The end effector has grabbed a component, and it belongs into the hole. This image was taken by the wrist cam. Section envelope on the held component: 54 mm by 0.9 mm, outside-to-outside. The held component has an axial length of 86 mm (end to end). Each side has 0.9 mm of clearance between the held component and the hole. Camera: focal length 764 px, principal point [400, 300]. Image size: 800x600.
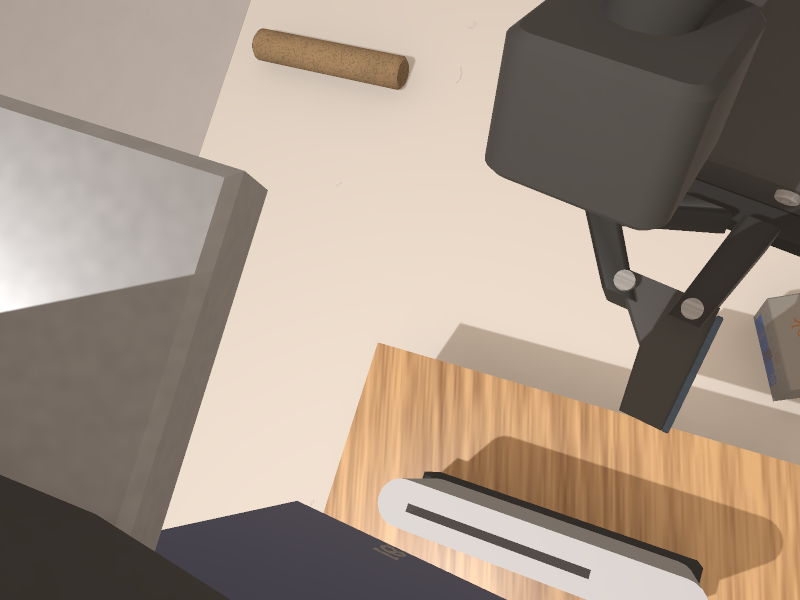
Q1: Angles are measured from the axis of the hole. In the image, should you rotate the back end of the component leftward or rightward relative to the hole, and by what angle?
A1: Rightward, 7°
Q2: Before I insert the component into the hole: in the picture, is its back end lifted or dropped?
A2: Dropped
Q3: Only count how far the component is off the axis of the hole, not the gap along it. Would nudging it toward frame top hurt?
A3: Yes
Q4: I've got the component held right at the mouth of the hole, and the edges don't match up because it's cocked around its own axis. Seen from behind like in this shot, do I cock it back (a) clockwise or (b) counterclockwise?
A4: b
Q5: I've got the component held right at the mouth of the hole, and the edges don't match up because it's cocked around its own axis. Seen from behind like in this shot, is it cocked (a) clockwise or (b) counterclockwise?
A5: a
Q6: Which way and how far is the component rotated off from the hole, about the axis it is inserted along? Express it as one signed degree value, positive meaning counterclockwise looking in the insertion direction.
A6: -3°
